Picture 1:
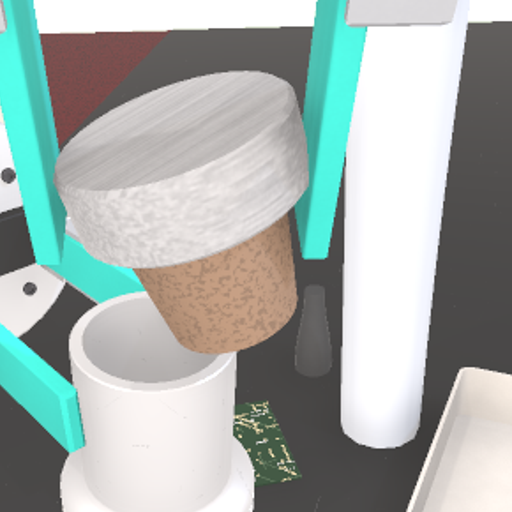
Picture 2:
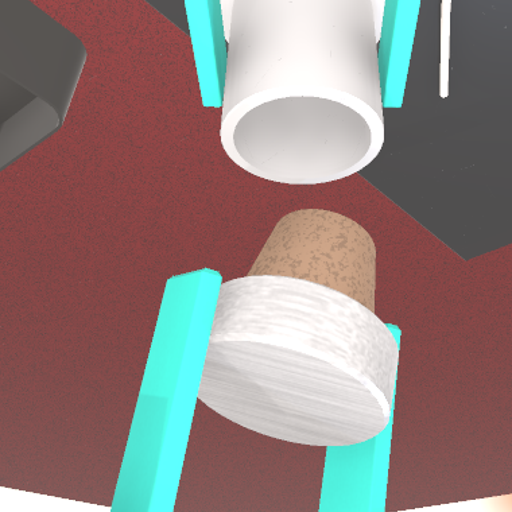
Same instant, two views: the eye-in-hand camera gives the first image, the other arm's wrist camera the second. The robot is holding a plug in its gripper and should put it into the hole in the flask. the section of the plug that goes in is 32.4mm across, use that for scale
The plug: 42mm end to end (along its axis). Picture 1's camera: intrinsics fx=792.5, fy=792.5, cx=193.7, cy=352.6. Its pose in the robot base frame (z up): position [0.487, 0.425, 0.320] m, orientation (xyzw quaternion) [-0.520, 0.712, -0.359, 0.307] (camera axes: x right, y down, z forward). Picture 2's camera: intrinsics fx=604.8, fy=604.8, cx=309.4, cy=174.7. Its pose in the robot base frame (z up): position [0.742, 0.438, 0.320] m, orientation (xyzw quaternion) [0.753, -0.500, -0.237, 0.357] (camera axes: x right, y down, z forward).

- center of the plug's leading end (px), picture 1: [234, 312]
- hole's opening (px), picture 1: [153, 336]
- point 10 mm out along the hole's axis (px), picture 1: [152, 301]
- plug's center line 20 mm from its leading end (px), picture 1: [205, 230]
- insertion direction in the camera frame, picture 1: [-0.01, 0.79, 0.62]
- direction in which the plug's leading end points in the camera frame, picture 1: [0.31, 0.75, 0.58]
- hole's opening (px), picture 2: [302, 141]
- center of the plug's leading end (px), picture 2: [324, 244]
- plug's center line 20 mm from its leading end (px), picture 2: [305, 310]
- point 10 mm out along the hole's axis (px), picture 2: [302, 175]
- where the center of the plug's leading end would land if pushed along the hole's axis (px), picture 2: [322, 189]
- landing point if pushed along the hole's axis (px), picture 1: [231, 374]
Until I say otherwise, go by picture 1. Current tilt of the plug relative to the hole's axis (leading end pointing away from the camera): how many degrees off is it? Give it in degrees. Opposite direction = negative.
-1
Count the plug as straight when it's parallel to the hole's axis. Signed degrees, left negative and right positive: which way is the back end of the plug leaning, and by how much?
-18°
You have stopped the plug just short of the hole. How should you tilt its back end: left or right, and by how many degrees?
Right, 18°
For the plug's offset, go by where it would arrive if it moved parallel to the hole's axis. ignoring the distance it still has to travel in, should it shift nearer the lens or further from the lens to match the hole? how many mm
further from the lens, 14 mm
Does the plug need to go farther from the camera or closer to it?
Farther from the camera, by 14 mm.
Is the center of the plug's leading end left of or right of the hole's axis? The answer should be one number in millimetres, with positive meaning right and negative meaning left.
18
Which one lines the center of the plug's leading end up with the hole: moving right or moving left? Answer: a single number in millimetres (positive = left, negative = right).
18
